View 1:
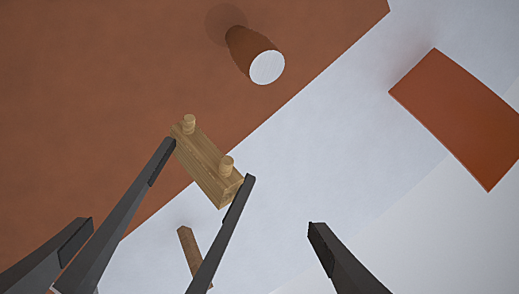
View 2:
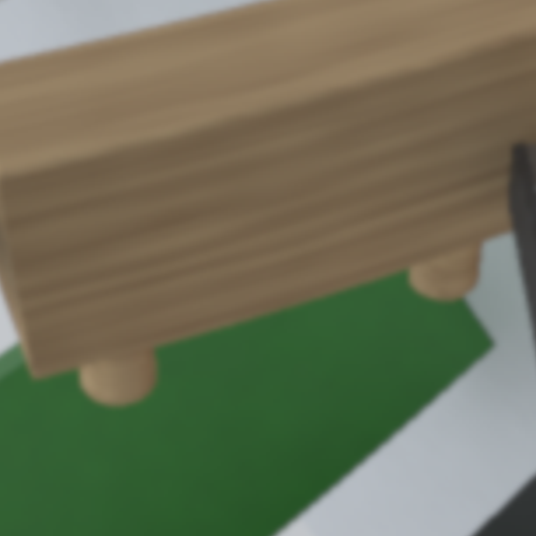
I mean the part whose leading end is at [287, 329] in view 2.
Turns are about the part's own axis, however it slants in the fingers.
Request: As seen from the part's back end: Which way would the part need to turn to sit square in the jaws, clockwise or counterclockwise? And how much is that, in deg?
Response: clockwise, 26°
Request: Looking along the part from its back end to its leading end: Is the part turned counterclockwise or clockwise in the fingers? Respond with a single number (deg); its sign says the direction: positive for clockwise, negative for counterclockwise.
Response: -26
